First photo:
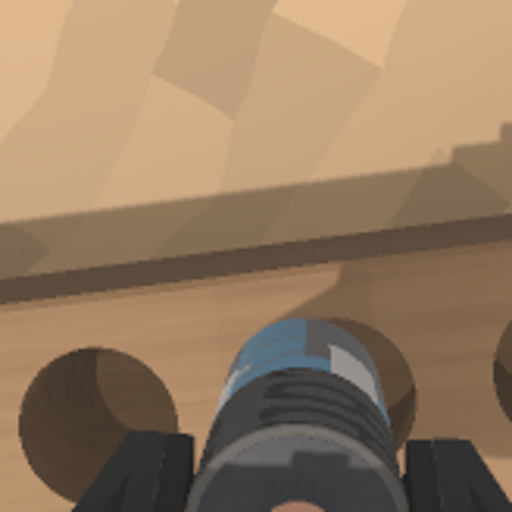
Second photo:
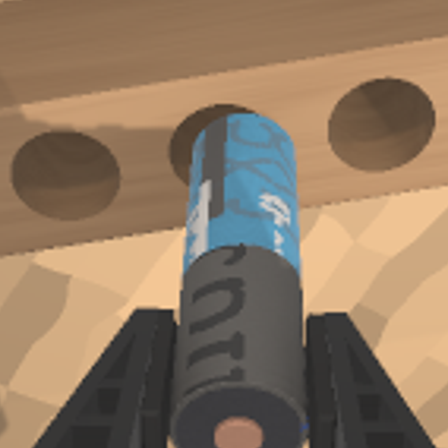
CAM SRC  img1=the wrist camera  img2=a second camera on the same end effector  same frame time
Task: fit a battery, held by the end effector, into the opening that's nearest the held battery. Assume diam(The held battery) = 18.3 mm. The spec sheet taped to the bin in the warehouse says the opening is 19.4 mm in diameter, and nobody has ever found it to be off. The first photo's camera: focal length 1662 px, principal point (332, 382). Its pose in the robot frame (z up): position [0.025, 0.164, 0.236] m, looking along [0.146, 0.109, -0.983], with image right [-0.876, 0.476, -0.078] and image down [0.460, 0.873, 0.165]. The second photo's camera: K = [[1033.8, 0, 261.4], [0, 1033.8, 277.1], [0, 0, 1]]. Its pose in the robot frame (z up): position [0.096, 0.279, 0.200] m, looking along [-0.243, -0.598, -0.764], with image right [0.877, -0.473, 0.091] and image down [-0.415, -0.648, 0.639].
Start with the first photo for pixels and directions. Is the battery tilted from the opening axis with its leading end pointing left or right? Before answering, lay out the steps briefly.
Leading end at (303, 395)
50 mm back along its center line: (298, 495)
If it were straight, that would be at (248, 494)
The difference has a component of 50.1 px right
At about 11.37 px/mm, that's 50.1 / 11.37 = 4.4 mm
Its rear end leans asin(4.4 / 50) = 5° that way, so its leading end points left
Answer: left
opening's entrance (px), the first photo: (334, 400)
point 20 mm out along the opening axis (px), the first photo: (319, 433)
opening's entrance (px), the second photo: (223, 151)
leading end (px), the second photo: (244, 156)
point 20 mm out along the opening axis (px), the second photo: (231, 218)
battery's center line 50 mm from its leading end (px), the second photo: (240, 352)
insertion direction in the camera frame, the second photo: [-0.09, -0.64, 0.76]
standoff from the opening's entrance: 0.8 mm
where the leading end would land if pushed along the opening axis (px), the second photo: (243, 153)
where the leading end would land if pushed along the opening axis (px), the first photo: (303, 394)

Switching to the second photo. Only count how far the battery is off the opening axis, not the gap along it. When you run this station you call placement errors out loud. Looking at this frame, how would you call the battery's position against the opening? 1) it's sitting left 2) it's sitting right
2
